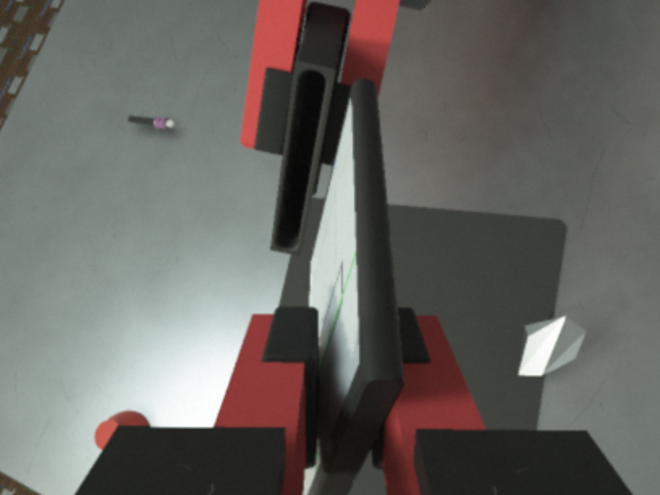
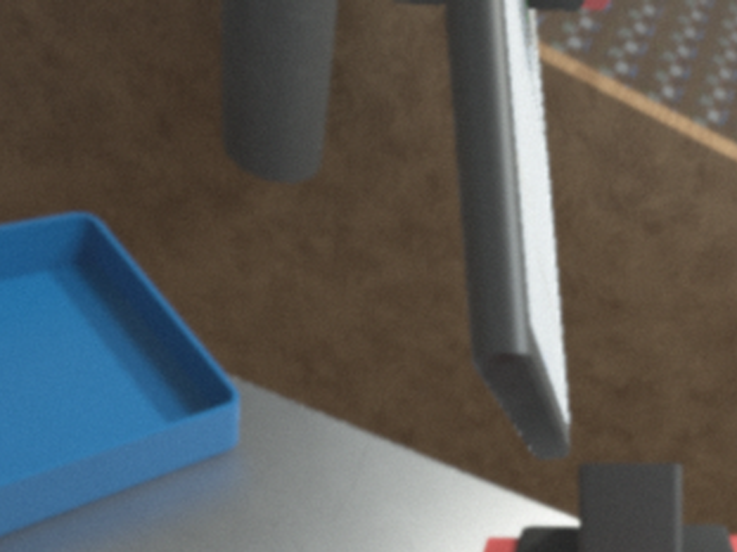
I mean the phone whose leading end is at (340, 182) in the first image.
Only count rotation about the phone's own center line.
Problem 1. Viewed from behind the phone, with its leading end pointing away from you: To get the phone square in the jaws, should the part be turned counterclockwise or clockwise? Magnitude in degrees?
counterclockwise, 12°
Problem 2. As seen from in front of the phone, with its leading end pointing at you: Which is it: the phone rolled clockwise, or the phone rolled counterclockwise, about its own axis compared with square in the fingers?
counterclockwise
